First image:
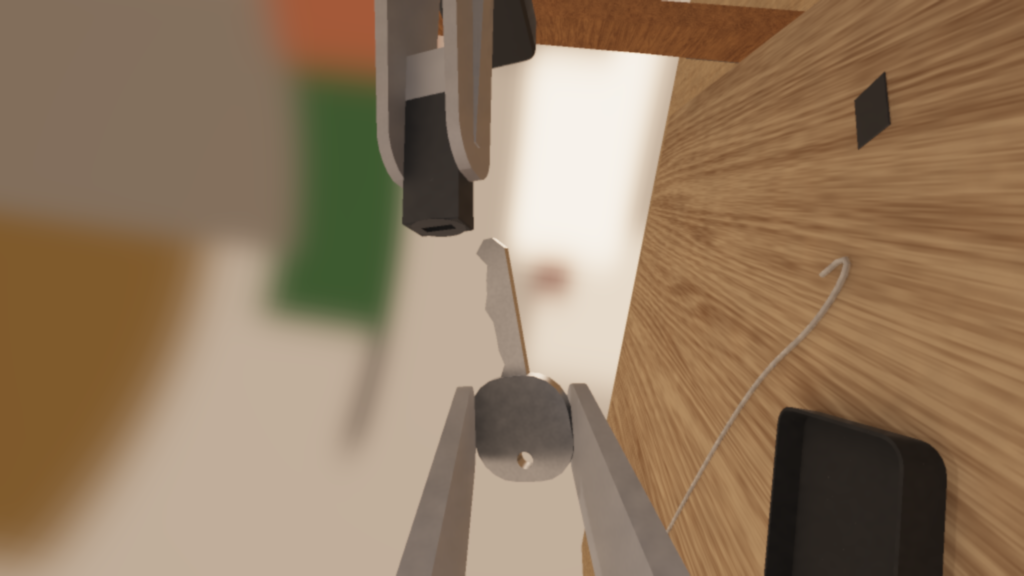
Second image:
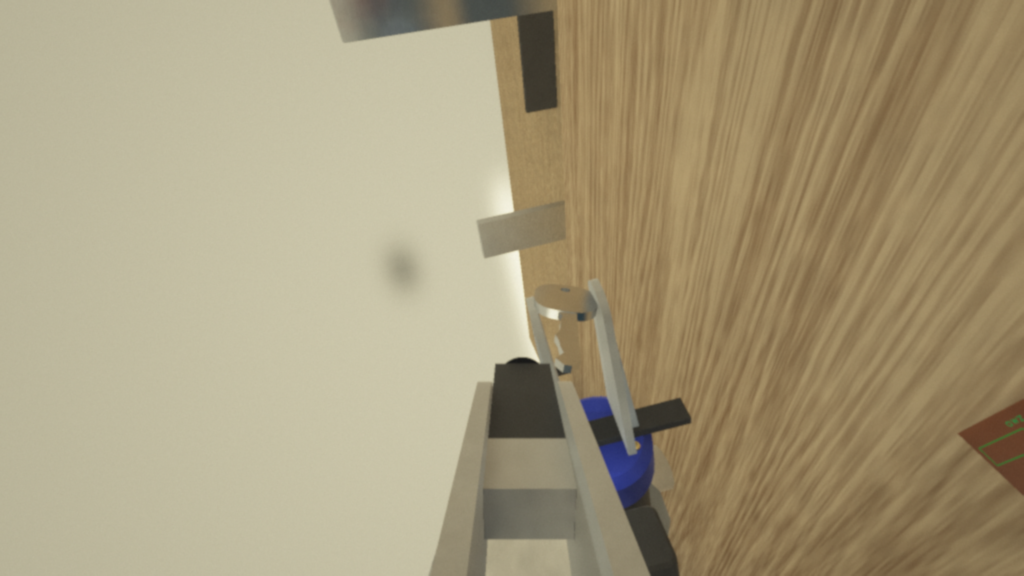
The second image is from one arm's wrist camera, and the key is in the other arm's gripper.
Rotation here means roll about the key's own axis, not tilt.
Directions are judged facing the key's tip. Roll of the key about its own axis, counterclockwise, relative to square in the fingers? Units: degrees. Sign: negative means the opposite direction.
-21
